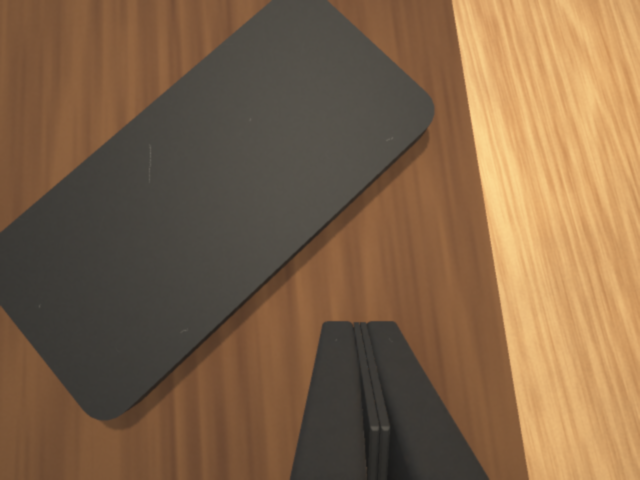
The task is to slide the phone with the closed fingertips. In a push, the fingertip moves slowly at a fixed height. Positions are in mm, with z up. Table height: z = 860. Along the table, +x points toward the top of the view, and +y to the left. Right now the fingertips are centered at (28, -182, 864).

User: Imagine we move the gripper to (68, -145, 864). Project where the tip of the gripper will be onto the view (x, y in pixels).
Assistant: (244, 224)

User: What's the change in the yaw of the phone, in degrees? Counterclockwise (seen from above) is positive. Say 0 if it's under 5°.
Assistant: 0

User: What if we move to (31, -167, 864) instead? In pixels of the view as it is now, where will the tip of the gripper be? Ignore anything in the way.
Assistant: (310, 341)
